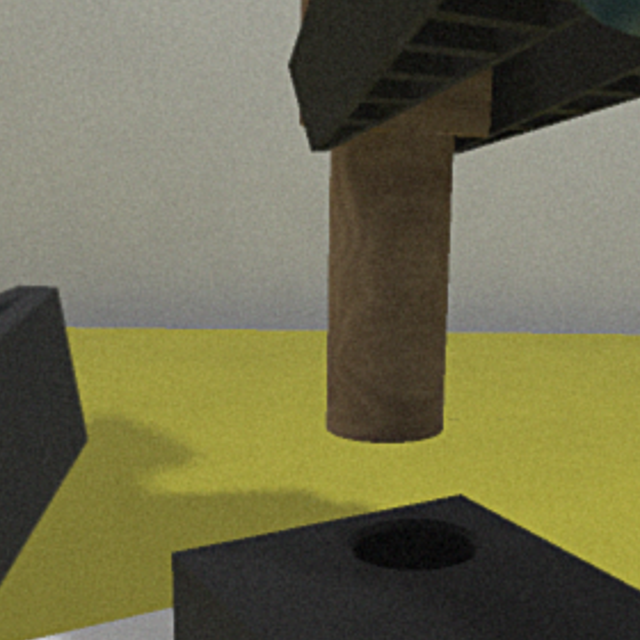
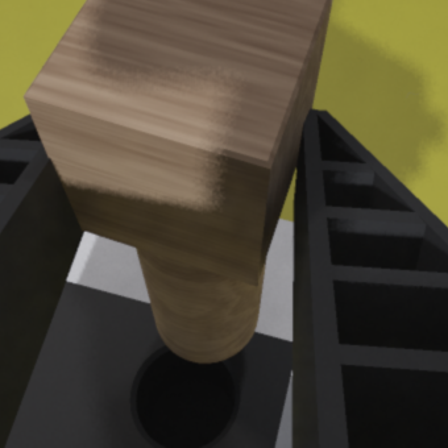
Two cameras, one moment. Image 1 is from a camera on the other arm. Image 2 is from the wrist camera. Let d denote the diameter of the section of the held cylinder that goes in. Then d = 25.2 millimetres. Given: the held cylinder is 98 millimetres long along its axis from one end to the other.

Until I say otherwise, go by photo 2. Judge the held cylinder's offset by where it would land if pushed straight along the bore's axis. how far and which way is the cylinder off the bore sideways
5.7 mm right

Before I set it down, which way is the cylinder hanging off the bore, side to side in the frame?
Right

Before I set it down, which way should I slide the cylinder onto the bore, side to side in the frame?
Left

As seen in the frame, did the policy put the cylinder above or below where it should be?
Above

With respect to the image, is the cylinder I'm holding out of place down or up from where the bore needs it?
up

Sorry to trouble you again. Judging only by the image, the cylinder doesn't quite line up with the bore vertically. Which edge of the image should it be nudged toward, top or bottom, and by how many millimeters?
Bottom, 15.3 mm
